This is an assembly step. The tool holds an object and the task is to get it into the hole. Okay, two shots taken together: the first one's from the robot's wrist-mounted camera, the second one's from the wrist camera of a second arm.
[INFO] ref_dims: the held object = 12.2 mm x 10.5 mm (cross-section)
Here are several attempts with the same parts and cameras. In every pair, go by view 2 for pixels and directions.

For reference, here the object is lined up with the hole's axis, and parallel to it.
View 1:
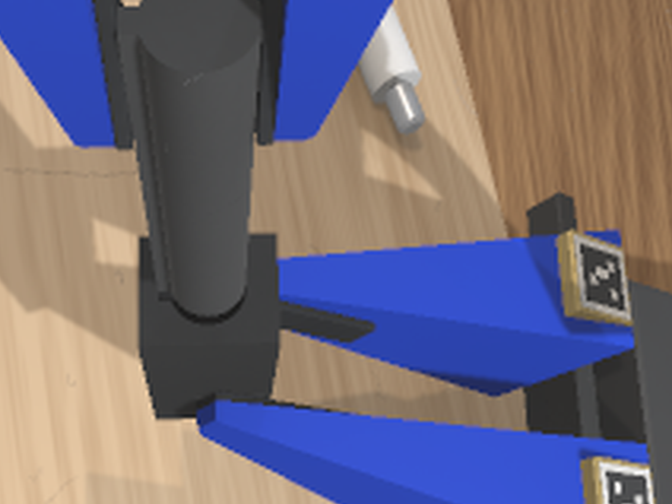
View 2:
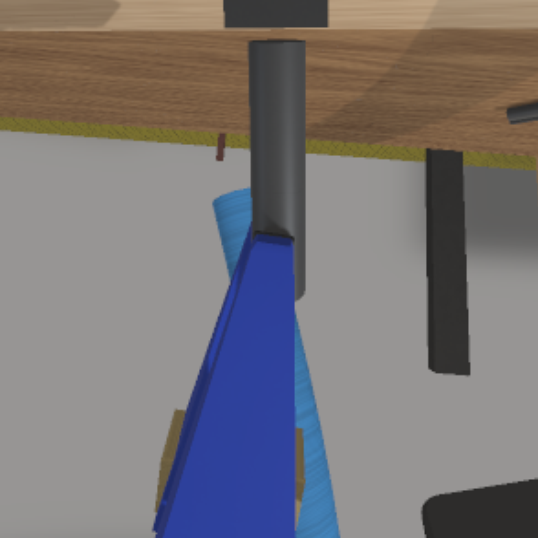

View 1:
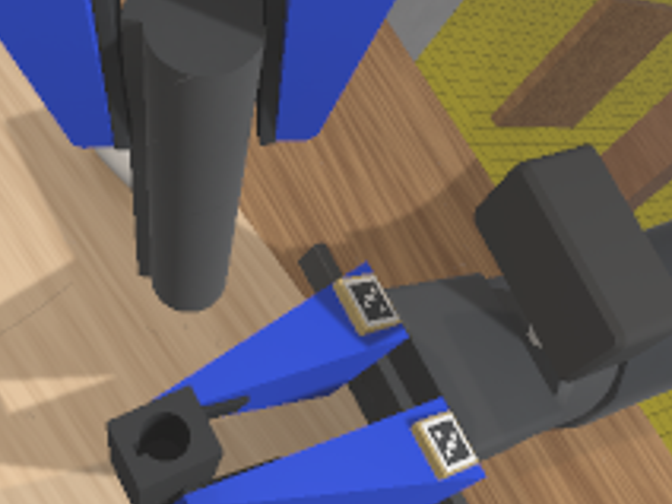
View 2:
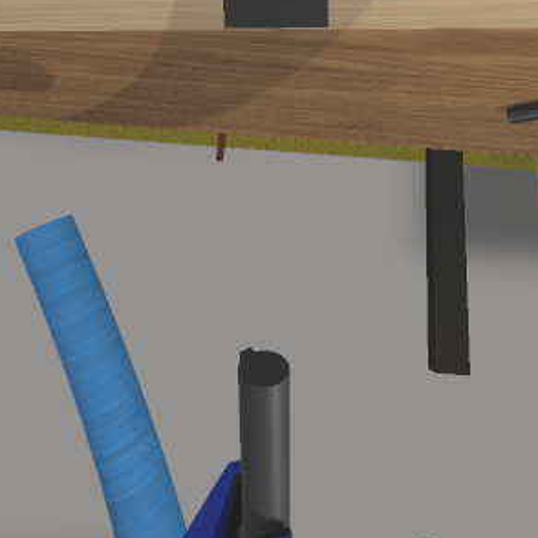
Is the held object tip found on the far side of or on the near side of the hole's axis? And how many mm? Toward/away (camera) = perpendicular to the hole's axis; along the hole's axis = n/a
Near side, 2.4 mm
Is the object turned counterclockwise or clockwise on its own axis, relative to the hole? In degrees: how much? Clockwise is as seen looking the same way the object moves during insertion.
Clockwise, 38°
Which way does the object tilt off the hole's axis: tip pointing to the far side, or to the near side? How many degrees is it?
Near side, 2°
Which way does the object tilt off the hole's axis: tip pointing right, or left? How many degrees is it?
0°
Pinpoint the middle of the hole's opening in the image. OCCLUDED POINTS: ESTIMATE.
[276, 26]
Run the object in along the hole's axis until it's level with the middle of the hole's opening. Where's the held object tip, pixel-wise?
[258, 27]

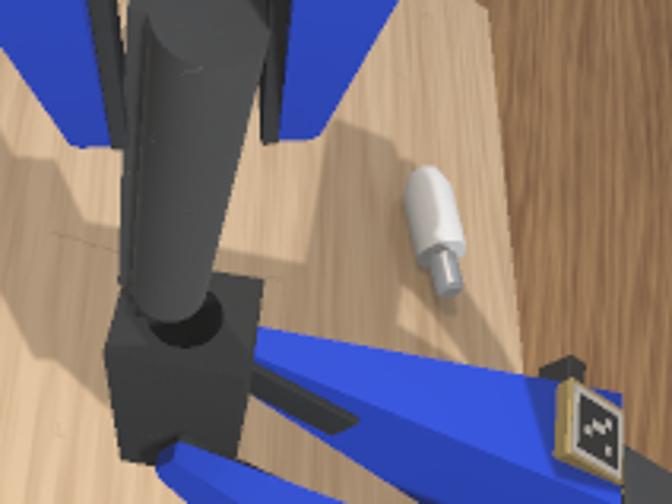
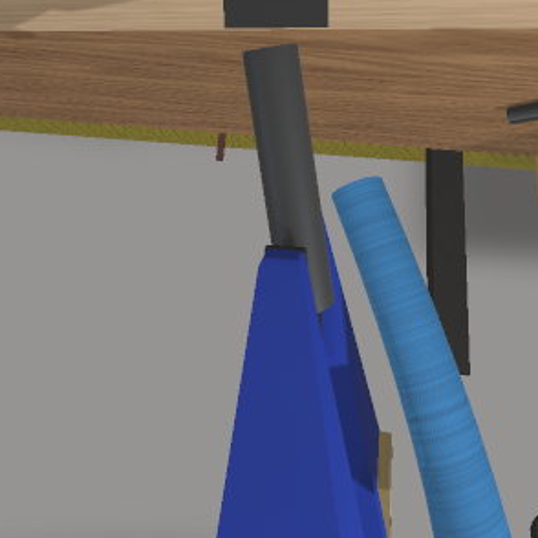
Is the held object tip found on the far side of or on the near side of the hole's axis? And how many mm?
Far side, 2.6 mm
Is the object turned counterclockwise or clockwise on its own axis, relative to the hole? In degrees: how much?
Counterclockwise, 1°
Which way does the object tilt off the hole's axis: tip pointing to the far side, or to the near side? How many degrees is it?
Far side, 7°
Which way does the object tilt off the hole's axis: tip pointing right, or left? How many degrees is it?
Left, 8°
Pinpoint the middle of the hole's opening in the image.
[276, 26]
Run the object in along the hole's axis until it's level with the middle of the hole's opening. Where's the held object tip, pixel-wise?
[269, 26]

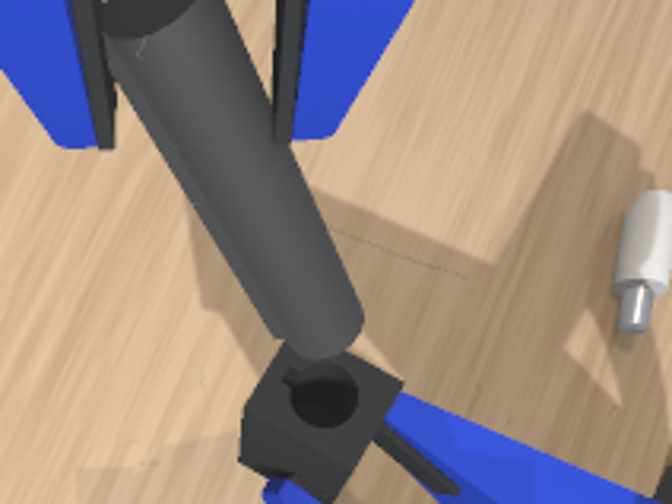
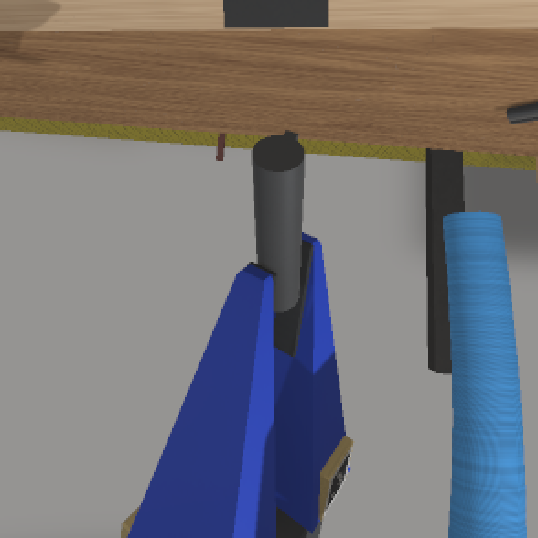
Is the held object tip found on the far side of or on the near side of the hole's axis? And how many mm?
Far side, 3.0 mm
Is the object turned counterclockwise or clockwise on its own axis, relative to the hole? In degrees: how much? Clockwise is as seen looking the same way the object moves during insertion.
Counterclockwise, 25°
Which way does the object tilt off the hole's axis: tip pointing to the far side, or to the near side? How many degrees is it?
Near side, 28°
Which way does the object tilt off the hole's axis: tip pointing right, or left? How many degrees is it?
0°
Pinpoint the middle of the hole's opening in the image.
[276, 26]
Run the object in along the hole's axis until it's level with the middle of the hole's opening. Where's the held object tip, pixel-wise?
[277, 26]

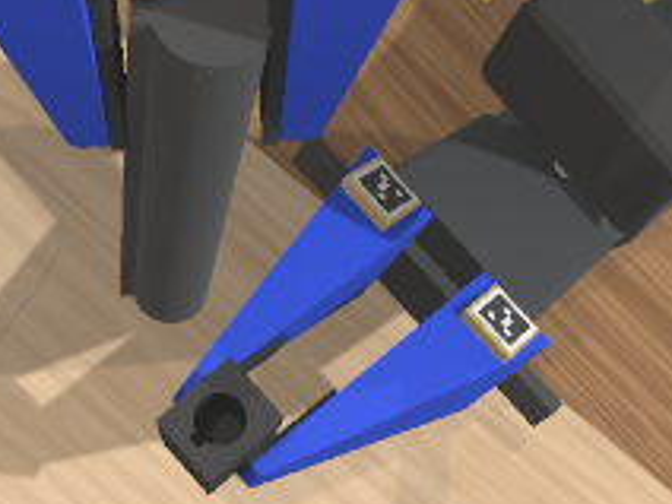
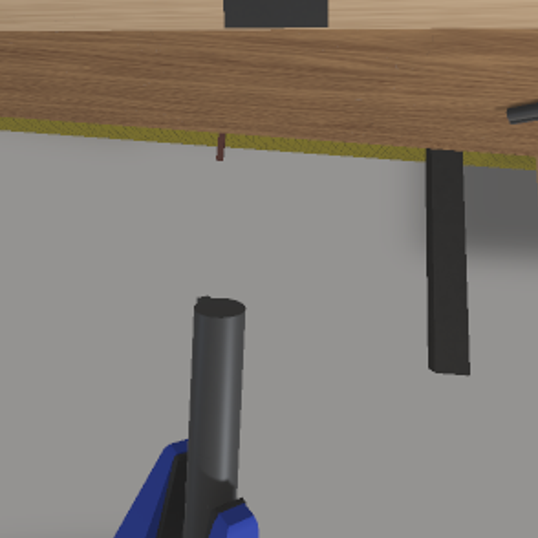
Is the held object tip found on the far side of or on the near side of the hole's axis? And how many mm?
Far side, 0.8 mm
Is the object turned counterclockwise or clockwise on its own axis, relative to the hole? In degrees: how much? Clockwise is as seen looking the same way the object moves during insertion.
Clockwise, 40°
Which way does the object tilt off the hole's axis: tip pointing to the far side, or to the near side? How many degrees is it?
Far side, 11°
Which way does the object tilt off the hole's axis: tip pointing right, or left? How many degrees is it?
Right, 4°
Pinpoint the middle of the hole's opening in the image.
[276, 26]
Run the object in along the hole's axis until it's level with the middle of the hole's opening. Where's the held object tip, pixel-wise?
[210, 27]

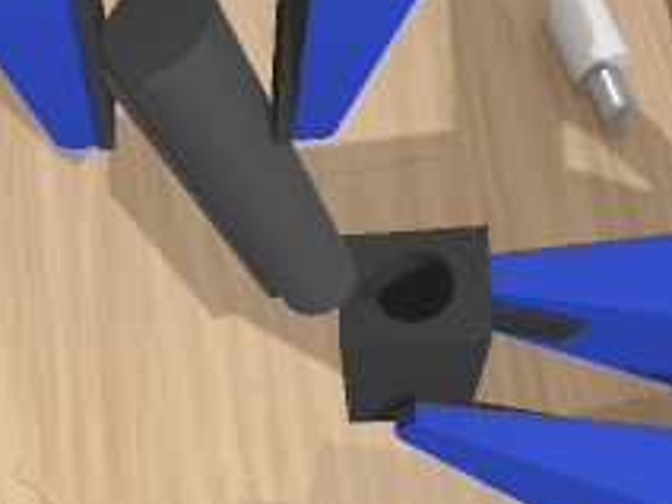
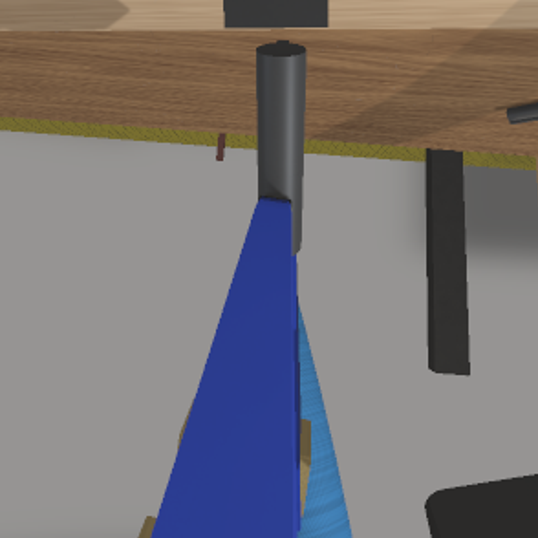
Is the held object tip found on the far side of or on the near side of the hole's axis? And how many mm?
Far side, 12.7 mm
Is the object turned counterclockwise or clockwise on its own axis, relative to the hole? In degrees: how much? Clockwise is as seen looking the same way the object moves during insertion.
Counterclockwise, 3°
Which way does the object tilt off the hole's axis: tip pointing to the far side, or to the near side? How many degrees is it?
Near side, 12°
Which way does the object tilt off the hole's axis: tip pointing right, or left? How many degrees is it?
Right, 1°
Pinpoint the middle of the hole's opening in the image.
[276, 26]
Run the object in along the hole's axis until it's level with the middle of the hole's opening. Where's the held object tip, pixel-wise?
[281, 24]
